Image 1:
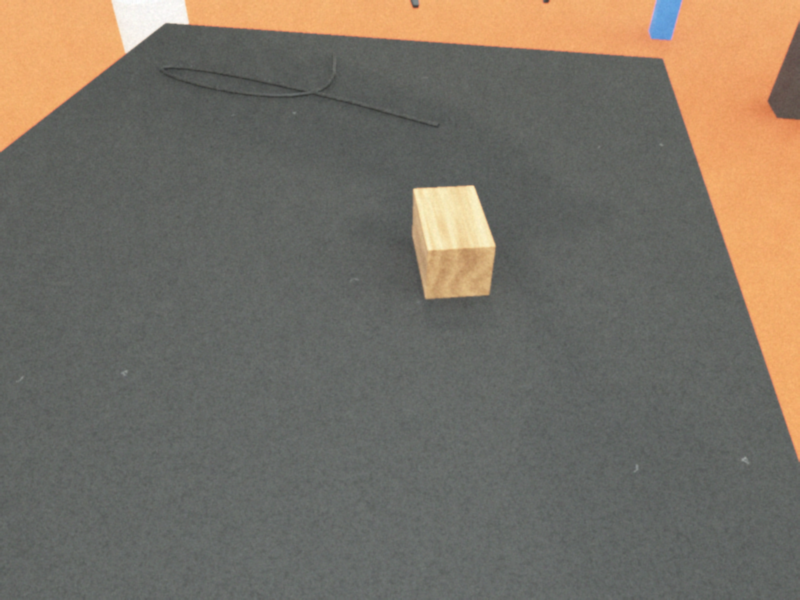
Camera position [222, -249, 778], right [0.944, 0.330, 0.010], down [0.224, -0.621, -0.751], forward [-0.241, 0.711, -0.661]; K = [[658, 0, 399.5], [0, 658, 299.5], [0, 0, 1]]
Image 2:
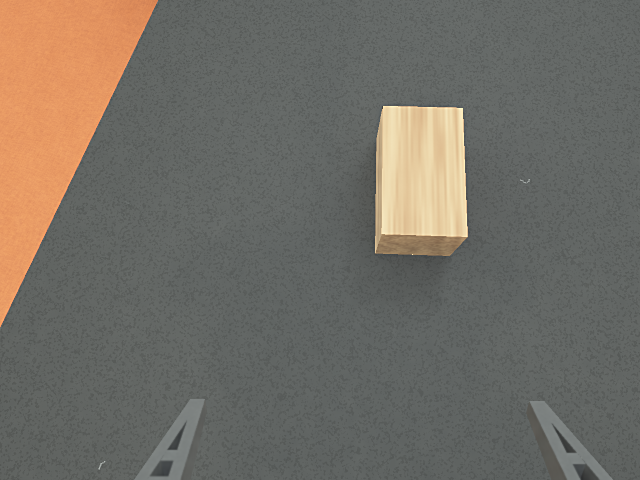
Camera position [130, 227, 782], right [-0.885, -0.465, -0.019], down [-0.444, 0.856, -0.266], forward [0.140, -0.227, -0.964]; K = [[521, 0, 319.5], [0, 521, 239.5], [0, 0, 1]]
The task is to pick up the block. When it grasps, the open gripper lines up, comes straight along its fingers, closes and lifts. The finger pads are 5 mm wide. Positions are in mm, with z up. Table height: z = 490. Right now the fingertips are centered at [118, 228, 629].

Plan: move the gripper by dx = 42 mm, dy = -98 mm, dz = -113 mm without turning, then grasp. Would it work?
No.

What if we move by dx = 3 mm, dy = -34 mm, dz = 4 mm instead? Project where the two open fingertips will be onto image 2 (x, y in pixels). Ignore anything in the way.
[254, 291] and [566, 291]

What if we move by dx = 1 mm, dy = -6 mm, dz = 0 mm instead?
[214, 382] and [532, 384]

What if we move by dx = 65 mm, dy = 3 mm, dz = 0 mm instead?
[15, 307] and [317, 308]

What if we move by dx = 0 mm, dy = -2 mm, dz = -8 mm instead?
[215, 398] and [520, 399]

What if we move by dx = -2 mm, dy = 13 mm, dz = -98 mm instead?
[244, 425] and [441, 426]

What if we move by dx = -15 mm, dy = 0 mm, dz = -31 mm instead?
[266, 423] and [537, 425]

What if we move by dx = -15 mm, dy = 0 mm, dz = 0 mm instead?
[253, 431] and [580, 434]
